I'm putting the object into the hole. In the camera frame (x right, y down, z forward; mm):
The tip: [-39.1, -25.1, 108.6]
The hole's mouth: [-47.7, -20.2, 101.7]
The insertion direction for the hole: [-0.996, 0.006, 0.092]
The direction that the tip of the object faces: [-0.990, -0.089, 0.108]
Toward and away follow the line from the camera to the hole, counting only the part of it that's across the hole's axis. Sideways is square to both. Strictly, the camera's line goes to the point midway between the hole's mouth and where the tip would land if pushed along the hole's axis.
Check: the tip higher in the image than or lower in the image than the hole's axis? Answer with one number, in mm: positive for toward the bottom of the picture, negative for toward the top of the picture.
-3.0

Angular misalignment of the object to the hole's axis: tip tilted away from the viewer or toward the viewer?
Away

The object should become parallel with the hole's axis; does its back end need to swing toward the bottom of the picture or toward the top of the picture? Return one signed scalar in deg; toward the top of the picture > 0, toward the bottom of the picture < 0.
+5

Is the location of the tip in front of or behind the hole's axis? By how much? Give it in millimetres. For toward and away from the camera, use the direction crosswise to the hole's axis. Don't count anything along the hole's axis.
Behind, 8.5 mm
